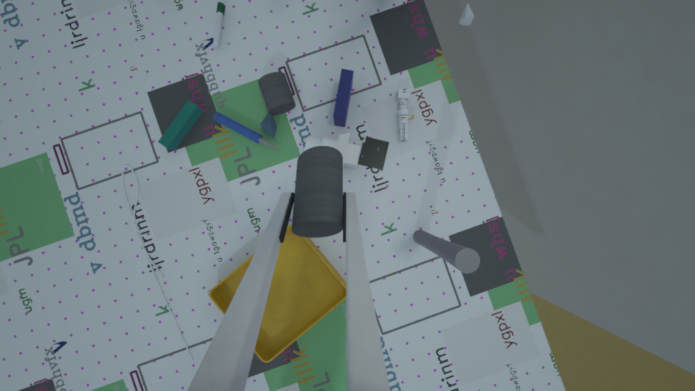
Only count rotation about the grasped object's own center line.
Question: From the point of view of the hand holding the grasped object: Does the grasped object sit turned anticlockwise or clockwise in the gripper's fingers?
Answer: Clockwise
